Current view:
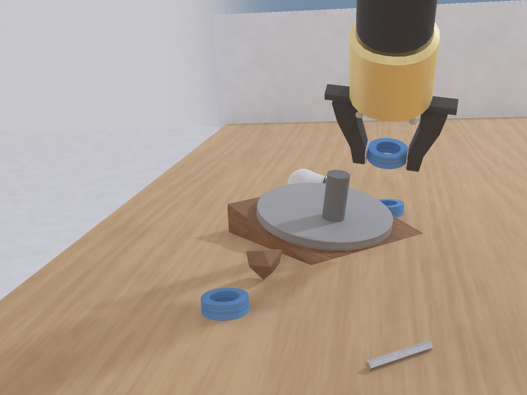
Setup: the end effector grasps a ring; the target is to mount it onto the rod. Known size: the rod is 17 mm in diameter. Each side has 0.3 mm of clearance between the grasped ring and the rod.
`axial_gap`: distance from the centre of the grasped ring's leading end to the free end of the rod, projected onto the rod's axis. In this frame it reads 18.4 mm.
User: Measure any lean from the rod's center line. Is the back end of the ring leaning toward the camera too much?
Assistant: Yes
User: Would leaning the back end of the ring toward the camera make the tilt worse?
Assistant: Yes
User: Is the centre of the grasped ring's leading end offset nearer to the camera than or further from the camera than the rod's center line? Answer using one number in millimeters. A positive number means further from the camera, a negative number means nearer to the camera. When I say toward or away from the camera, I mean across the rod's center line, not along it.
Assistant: -4.4
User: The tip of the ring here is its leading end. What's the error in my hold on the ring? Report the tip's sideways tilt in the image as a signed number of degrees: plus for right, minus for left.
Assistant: 3°
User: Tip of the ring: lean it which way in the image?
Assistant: Left
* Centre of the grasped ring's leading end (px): (386,159)
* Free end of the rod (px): (338,174)
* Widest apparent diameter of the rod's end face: 23 px
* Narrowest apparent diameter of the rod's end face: 9 px
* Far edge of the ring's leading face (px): (387,149)
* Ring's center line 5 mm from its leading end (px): (387,153)
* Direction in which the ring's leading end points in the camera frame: [0.00, 0.83, 0.56]
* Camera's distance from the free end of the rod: 56.7 cm
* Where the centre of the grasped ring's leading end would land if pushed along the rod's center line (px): (383,182)
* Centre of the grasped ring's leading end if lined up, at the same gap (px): (341,150)
